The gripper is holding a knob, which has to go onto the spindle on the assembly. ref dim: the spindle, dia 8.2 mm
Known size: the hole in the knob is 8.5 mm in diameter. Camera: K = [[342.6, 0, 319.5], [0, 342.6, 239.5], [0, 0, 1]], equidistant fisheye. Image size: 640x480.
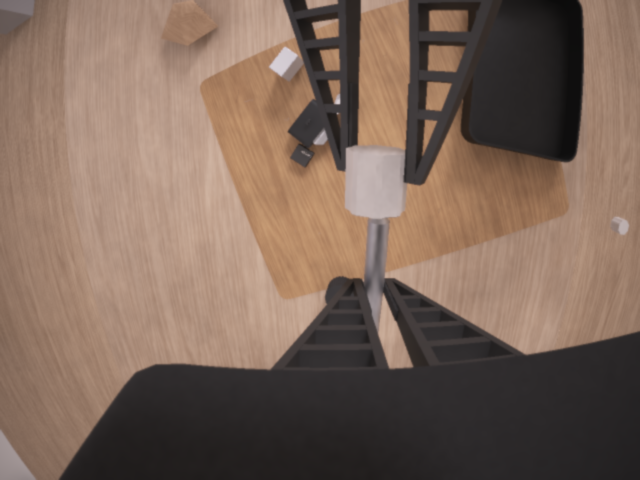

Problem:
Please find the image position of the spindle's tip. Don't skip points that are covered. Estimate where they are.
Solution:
(379, 216)
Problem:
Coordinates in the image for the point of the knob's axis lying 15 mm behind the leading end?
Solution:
(377, 163)
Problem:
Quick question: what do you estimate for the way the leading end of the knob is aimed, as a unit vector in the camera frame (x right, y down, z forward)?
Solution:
[0.00, 0.91, 0.41]
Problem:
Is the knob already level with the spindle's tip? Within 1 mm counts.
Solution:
No
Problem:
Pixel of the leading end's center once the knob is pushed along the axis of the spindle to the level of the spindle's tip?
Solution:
(373, 226)
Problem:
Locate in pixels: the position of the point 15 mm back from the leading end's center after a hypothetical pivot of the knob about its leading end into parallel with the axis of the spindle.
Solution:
(377, 163)
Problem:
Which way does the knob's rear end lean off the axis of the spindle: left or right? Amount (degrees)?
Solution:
0°
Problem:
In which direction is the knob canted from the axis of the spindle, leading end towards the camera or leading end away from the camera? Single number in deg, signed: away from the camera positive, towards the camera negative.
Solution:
0
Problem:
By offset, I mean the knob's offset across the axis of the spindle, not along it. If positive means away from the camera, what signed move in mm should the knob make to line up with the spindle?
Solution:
+10.8 mm
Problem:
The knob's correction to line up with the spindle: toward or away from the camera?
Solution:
Away
